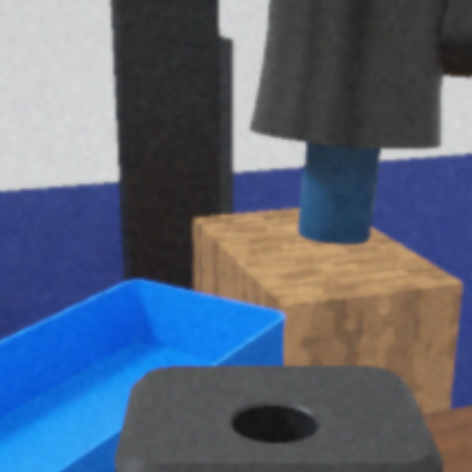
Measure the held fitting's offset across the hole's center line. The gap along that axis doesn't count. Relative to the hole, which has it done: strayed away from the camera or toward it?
away
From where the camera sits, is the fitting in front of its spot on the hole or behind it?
behind
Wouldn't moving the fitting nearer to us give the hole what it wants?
Yes
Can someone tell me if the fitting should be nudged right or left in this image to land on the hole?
It should be nudged left.
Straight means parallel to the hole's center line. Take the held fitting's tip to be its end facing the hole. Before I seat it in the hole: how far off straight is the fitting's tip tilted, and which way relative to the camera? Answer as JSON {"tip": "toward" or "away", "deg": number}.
{"tip": "toward", "deg": 4}
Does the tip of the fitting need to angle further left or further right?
Further right
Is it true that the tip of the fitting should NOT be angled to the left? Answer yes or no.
yes
